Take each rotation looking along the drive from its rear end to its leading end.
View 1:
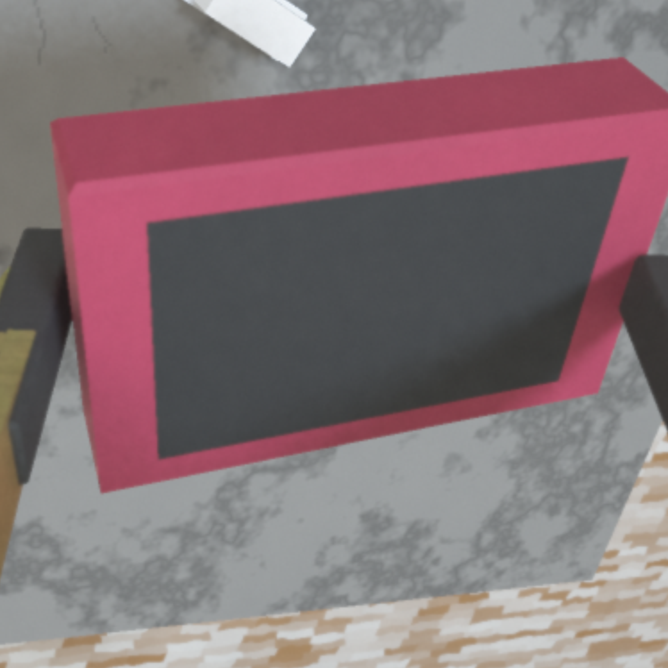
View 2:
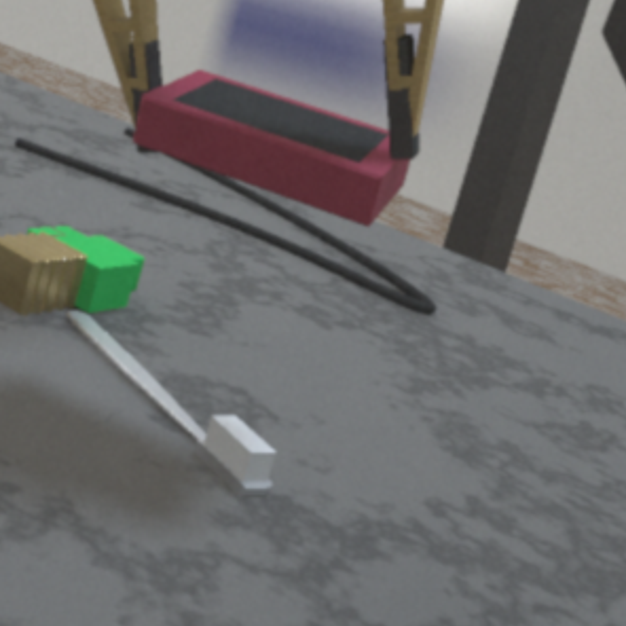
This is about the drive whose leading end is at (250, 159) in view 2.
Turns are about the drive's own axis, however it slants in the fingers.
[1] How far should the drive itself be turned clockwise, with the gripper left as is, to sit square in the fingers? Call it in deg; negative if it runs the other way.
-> 18
